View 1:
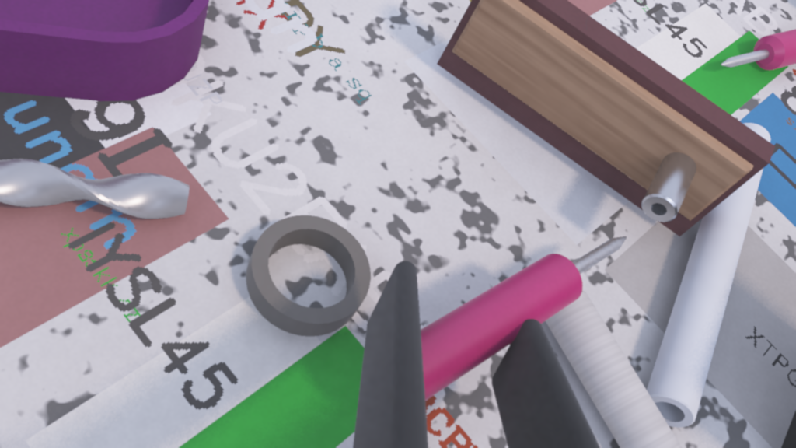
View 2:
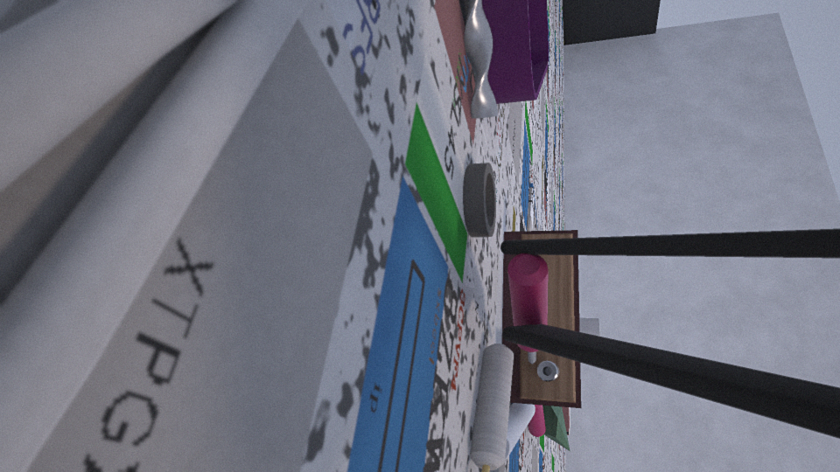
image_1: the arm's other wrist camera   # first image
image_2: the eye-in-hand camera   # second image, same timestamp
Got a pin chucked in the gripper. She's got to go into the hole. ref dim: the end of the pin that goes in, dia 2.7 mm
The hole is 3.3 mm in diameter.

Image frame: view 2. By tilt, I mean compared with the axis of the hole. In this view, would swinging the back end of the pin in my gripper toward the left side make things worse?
No
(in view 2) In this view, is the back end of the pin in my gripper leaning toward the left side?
No
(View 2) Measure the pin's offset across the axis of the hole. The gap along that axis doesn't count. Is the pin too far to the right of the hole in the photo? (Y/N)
N
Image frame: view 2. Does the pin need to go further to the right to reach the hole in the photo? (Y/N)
Y
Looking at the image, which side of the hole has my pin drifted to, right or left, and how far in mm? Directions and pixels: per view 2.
Left, 4.6 mm
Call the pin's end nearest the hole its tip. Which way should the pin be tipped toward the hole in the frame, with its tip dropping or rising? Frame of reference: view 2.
rising
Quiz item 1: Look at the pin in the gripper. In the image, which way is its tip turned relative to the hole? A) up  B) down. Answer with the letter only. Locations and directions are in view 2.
B
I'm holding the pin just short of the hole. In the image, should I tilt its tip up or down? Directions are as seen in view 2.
Up
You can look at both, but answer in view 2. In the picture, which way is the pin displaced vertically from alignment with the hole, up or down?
Up
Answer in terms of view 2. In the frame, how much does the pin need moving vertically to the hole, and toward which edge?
2.5 mm, toward the bottom edge
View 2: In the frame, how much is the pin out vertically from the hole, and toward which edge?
2.5 mm, toward the top edge
